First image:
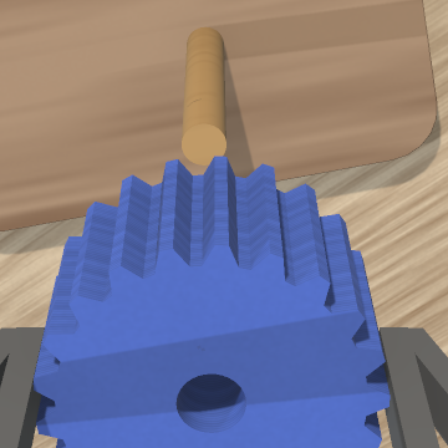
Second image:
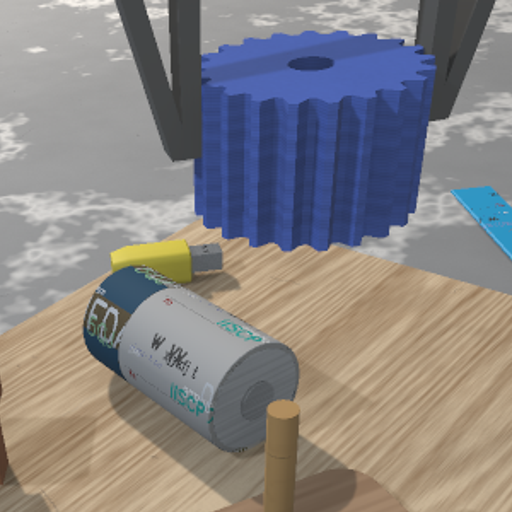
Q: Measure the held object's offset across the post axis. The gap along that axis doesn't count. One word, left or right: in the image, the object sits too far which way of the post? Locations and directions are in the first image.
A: right

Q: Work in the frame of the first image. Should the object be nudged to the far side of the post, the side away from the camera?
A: No

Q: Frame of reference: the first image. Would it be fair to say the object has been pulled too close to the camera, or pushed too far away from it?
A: pushed
